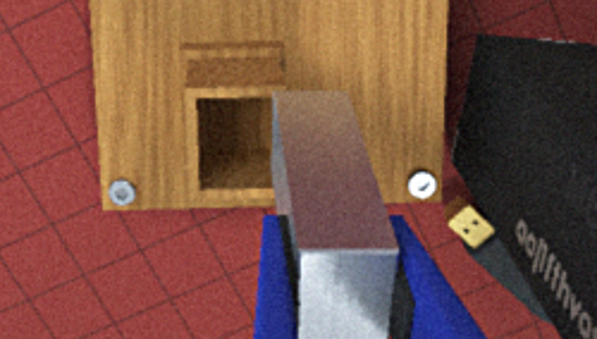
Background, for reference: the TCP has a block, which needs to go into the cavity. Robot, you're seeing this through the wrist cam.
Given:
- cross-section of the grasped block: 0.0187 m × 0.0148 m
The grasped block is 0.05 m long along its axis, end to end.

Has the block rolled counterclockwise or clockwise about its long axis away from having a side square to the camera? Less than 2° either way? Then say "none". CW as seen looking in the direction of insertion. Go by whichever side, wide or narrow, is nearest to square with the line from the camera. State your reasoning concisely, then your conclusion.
Across its leading end, its midline runs from (274, 129) to (341, 129)
Square to the camera, that would run from (275, 135) to (341, 122)
So it's rolled about 13° clockwise
Answer: clockwise

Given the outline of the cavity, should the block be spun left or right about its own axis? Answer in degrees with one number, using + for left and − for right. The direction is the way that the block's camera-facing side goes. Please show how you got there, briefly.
Across its leading end, its midline runs from (274, 129) to (341, 129)
Matched to the cavity, that would run from (274, 130) to (341, 128)
So it's rolled about 2° right
Answer: 2

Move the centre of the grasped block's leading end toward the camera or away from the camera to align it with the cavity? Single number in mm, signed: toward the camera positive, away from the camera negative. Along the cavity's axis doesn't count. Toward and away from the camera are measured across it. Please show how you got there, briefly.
Leading end at (308, 129), cavity at (237, 143)
Gap along the axis ≈ 3.0 mm
Pushed straight in, it lands at (306, 124)
Its miss has a component of 5.0 px toward the camera
Scale that way ≈ 4.47 px/mm
Offset = 5.0 / 4.47 = 1.1 mm
Answer: -1.1

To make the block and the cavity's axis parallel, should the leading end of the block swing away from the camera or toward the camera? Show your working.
Leading end at (308, 129)
30 mm back along its center line: (327, 219)
If it were straight, that would be at (329, 190)
The difference has a component of 29.7 px away from the camera
At about 5.38 px/mm, that's 29.7 / 5.38 = 5.5 mm
Its rear end leans asin(5.5 / 30) = 11° that way, so its leading end points toward the camera
Answer: away
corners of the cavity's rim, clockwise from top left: (196, 98), (276, 96), (277, 188), (199, 190)
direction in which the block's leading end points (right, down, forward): [0.00, -0.39, 0.92]
